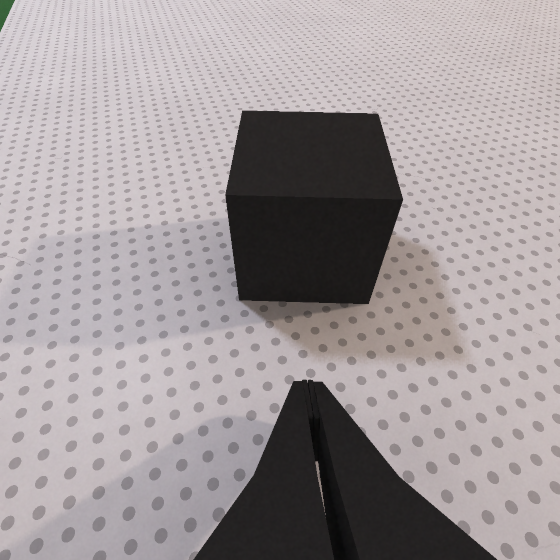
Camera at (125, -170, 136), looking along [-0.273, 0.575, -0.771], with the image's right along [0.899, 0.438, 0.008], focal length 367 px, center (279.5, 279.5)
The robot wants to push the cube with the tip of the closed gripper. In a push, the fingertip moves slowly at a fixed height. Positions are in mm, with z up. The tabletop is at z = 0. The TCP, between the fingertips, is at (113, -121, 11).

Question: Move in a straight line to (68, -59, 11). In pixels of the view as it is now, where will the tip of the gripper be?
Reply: (272, 244)

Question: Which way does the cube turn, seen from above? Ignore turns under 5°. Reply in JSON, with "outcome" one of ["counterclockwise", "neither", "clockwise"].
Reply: {"outcome": "clockwise"}
